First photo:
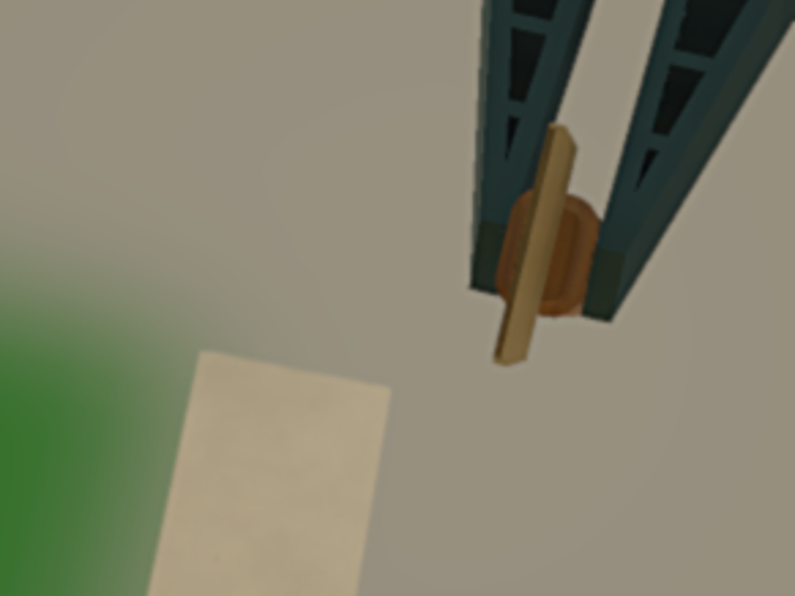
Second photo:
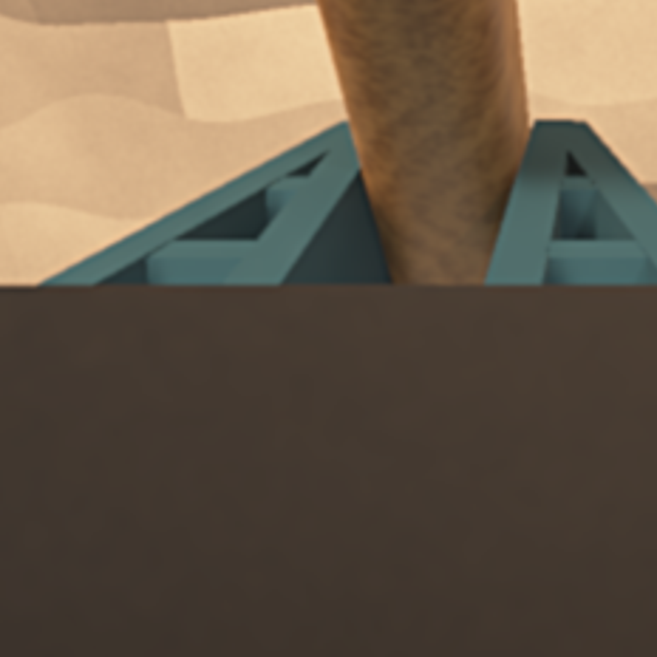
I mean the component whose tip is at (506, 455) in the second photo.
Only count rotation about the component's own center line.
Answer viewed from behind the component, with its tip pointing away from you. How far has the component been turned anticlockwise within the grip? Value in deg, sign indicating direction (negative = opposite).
0

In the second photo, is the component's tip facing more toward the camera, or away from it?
away
